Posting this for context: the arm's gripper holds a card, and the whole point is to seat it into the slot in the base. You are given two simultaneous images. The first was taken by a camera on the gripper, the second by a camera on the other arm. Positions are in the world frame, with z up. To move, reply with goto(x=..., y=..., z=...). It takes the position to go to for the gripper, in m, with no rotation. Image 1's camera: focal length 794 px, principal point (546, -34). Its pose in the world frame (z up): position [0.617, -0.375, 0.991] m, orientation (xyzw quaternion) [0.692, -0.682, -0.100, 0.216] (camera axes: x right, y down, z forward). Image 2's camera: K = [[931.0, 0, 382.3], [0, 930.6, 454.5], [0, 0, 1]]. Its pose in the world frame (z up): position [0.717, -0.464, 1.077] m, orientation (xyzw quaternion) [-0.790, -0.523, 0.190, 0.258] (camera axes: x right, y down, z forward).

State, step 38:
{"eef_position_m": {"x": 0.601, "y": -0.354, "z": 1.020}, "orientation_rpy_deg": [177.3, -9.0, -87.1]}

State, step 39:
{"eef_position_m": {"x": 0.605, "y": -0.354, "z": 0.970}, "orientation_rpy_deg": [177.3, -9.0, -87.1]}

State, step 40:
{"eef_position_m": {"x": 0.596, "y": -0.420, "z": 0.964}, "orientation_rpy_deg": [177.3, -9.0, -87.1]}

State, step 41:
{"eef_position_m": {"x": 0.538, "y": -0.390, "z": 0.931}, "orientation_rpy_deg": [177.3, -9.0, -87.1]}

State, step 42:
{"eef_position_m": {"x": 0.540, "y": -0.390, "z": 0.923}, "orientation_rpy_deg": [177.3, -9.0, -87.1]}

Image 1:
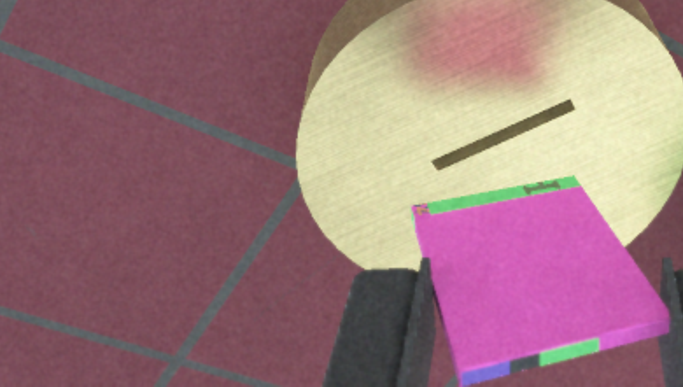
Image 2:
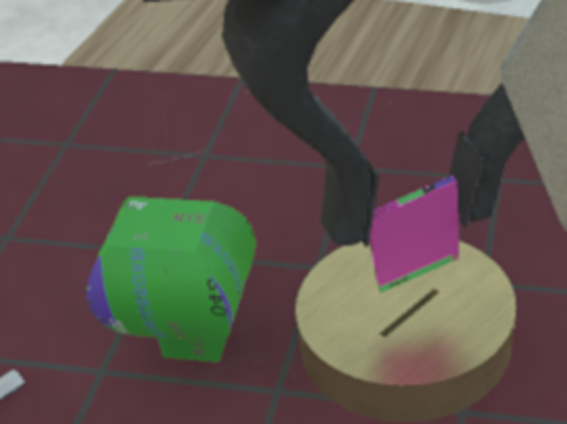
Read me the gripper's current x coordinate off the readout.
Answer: 0.540 m
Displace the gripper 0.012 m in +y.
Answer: goto(x=0.540, y=-0.378, z=0.923)
